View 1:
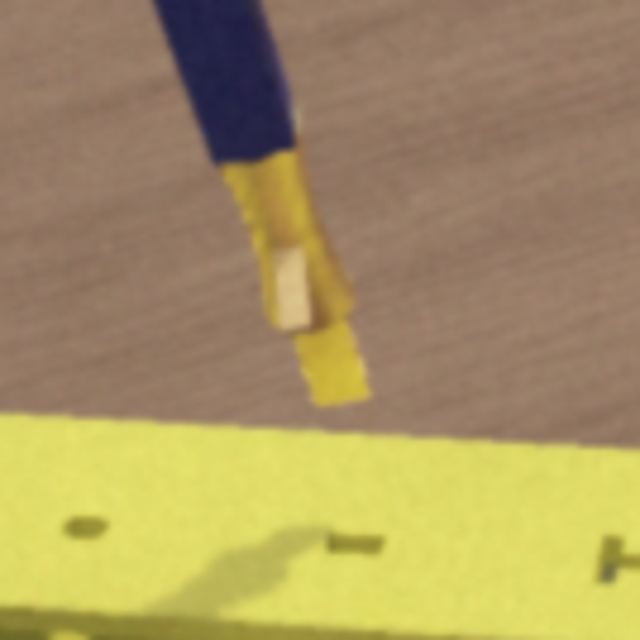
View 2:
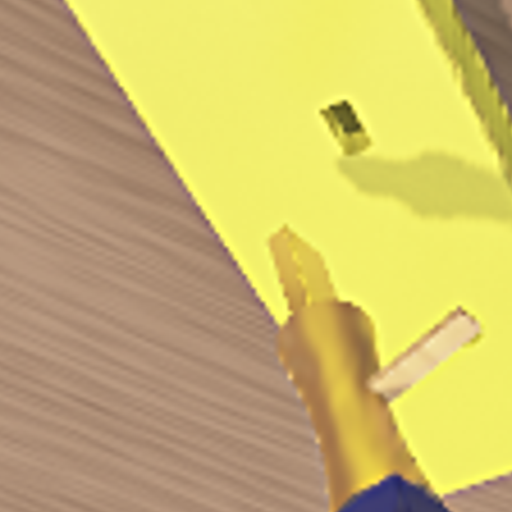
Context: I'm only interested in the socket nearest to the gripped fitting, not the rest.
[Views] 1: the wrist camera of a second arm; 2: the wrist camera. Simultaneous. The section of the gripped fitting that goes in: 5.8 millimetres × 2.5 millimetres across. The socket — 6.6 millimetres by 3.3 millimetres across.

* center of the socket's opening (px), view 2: x=346, y=128
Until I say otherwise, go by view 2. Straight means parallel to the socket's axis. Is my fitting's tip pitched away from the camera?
Yes.
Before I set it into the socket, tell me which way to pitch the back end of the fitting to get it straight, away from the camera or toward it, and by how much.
Away from the camera by 3°
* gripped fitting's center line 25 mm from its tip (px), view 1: x=285, y=226
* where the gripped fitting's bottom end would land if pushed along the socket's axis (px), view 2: x=297, y=152
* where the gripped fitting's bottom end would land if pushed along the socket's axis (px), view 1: x=362, y=508
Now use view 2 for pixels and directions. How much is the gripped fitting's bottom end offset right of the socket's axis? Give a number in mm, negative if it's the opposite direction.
-5.1
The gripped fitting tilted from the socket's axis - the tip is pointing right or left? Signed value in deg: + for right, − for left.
-12
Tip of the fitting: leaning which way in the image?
Left
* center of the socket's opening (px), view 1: x=354, y=544
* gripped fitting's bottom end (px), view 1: x=343, y=393
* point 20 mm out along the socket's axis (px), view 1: x=329, y=397
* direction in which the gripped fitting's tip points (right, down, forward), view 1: [0.13, 0.47, 0.87]
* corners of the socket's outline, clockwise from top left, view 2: x=318, y=110, x=347, y=98, x=374, y=146, x=346, y=157
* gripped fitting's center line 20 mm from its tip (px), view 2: x=339, y=379
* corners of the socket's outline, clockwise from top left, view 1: x=328, y=532, x=387, y=536, x=381, y=556, x=322, y=552
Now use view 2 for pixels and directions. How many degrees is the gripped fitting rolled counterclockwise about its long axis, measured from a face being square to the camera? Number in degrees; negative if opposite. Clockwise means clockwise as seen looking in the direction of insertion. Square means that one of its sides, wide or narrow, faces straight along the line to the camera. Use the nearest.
+27
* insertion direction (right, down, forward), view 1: [0.05, 0.65, 0.76]
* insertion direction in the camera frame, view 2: [0.00, -0.56, 0.83]
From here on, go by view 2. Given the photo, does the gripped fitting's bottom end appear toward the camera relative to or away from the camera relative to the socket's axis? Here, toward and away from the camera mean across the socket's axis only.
away
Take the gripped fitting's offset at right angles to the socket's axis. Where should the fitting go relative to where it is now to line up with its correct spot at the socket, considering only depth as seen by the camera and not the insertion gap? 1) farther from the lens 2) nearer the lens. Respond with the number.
2
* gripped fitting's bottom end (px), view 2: x=294, y=247
